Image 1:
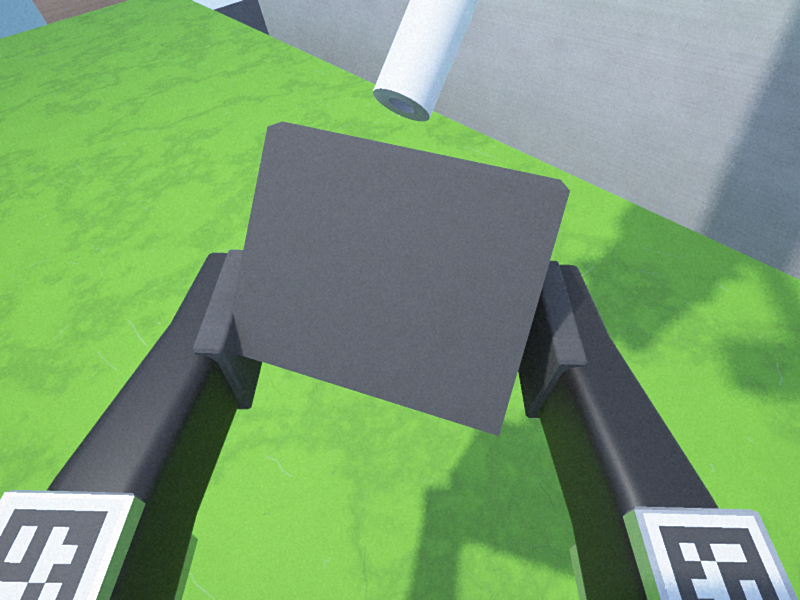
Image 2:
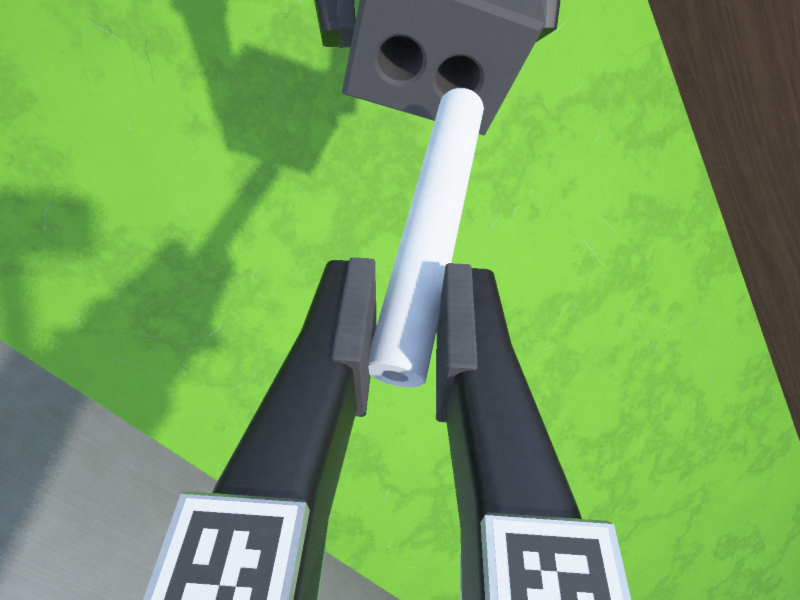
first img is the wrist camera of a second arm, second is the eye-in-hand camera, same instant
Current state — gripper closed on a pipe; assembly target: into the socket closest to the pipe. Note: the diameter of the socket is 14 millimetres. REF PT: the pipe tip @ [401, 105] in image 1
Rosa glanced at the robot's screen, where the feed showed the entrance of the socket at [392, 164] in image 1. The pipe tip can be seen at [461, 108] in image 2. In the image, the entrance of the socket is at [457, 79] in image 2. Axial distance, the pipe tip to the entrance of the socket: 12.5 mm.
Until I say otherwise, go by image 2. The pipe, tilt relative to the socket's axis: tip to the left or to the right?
Right
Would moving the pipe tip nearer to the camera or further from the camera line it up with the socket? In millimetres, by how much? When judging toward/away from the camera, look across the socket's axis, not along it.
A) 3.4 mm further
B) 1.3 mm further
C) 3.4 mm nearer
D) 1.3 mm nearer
D
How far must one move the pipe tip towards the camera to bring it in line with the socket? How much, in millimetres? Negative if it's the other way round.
1.3
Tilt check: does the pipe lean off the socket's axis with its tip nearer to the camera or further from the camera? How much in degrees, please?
Nearer, 1 deg
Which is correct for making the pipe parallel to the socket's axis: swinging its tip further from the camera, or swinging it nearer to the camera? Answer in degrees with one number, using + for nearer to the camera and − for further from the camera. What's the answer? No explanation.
-1
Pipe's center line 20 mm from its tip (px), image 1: [438, 15]
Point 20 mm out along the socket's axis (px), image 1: [415, 68]
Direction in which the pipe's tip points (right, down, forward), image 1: [-0.39, 0.92, 0.07]
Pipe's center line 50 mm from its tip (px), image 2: [428, 239]
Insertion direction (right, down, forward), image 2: [0.06, -0.85, 0.52]
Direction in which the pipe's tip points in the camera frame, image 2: [0.23, -0.85, 0.47]
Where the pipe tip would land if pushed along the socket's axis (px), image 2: [460, 83]
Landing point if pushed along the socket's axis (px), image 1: [387, 164]
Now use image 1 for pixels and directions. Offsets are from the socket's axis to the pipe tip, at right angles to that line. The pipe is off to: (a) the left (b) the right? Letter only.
a
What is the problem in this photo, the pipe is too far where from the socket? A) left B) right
A
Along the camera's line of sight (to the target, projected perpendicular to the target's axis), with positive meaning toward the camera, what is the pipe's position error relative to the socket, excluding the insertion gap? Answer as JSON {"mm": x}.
{"mm": -1.2}
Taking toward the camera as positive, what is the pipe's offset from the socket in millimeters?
-1.2 mm
